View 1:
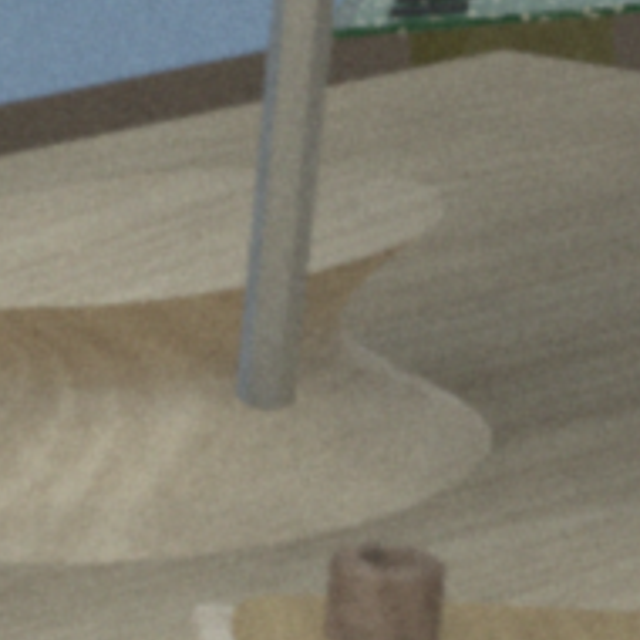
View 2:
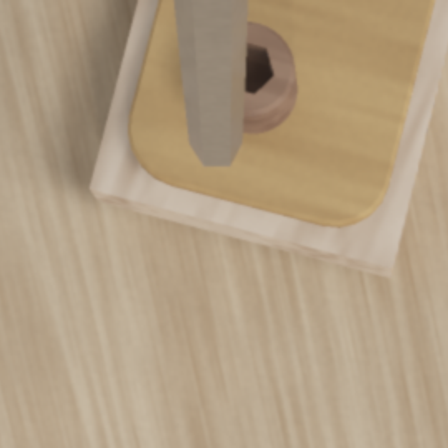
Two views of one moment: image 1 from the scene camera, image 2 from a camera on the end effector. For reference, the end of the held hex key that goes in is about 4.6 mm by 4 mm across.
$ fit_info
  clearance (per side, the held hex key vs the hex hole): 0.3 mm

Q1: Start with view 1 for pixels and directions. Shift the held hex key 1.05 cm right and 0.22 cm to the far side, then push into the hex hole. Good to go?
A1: No. Swing the held hex key's back end 5 degrees to the far side, pivoting on its leading end. Turn it 17 degrees clockwise, as seen from its back end. Then make that move, and push it straight in.
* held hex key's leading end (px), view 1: [265, 403]
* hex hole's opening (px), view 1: [388, 558]
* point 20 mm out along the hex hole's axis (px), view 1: [413, 304]
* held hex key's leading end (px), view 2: [215, 144]
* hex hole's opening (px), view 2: [247, 67]
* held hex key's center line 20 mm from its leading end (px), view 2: [213, 76]
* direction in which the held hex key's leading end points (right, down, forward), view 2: [-0.16, 0.00, 0.99]
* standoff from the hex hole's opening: 1.19 cm
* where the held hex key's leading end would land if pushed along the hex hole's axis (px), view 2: [227, 178]
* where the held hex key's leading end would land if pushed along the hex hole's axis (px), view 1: [252, 553]
